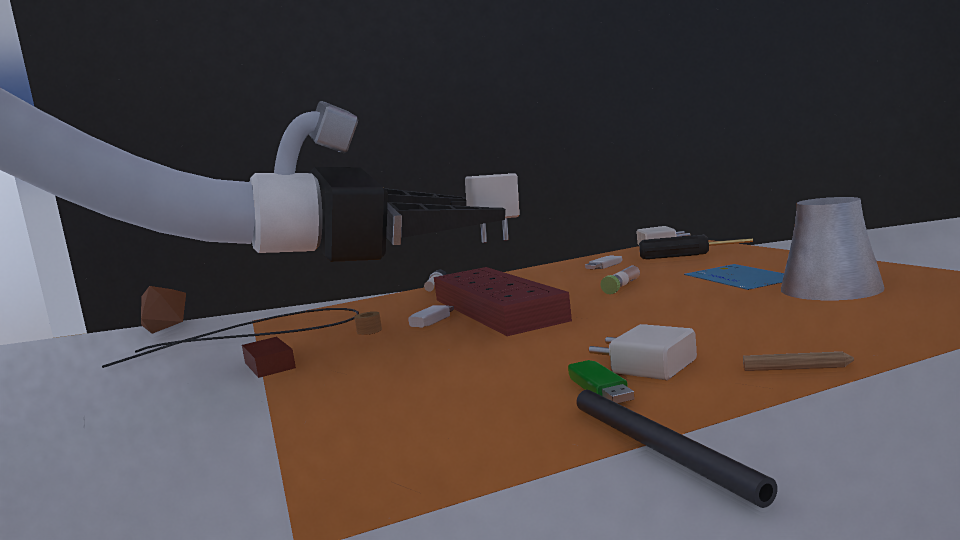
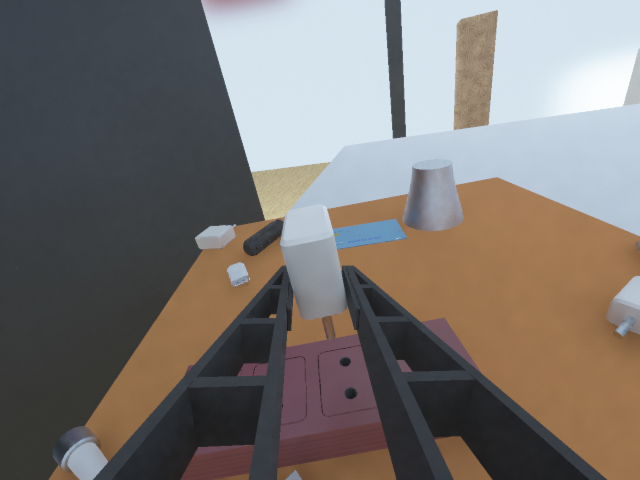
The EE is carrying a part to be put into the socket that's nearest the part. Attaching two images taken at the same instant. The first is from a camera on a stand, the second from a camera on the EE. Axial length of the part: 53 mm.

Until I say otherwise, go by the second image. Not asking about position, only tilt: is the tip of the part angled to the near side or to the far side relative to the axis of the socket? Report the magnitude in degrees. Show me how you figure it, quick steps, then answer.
If it were straight, the part would be seen about 47° from end-on
It's seen about 51° from end-on
Its top leans 51 - 47 = 4° to the far side, so its tip points to the near side
So: 4° to the near side
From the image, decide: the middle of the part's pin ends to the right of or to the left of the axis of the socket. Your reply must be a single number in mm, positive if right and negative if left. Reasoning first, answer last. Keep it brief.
Tip at [329, 323], socket at [347, 376]
Gap along the axis ≈ 36.6 mm
Pushed straight in, it lands at [340, 374]
Its miss has a component of 6.6 px left
Scale that way ≈ 1.88 px/mm
Offset = 6.6 / 1.88 = 3.5 mm
So: -3.5
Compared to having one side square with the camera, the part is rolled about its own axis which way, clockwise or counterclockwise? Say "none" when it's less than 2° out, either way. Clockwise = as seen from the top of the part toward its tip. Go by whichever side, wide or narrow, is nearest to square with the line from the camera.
Clockwise
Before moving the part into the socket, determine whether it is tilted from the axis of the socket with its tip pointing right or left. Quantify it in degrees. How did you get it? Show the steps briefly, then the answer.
Tip at [329, 323]
50 mm back along its center line: [307, 227]
If it were straight, that would be at [308, 229]
The difference has a component of 1.2 px left
At about 2.48 px/mm, that's 1.2 / 2.48 = 0.5 mm
Its top leans asin(0.5 / 50) = 1° that way, so its tip points right
So: 1° right
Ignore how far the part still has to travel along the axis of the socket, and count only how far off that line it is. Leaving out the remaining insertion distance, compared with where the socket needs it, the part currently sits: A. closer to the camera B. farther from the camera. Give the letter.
B
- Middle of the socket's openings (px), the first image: [499, 286]
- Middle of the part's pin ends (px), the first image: [495, 241]
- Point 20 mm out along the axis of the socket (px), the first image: [496, 262]
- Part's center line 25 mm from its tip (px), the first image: [493, 210]
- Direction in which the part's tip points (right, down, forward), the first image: [0.07, 0.99, 0.14]
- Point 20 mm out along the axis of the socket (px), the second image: [342, 349]
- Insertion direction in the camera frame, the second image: [0.18, 0.88, 0.45]
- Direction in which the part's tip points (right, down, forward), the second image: [0.19, 0.90, 0.39]
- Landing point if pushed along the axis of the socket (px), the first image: [500, 285]
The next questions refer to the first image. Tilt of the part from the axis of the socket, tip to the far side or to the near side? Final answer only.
Near side
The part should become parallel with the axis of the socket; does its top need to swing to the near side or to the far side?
Near side
